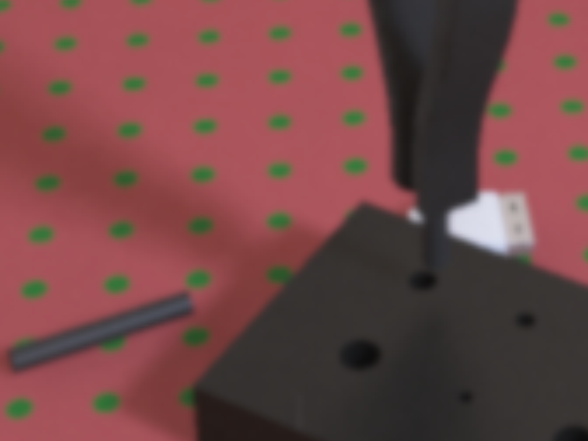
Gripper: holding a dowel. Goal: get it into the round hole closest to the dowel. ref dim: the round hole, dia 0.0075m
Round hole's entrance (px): [422, 280]
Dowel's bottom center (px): [436, 260]
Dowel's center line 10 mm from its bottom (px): [435, 230]
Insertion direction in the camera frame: [-0.04, 0.85, 0.52]
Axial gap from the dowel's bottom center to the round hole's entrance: 11 mm
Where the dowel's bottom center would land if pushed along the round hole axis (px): [436, 293]
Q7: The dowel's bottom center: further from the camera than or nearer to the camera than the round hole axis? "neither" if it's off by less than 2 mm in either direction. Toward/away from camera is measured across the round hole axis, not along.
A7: Nearer
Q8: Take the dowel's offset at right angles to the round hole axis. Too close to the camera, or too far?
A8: Too close.
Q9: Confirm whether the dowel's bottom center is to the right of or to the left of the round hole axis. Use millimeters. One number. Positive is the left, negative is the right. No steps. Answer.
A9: -3
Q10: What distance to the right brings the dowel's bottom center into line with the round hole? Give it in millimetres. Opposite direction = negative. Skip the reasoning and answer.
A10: -3
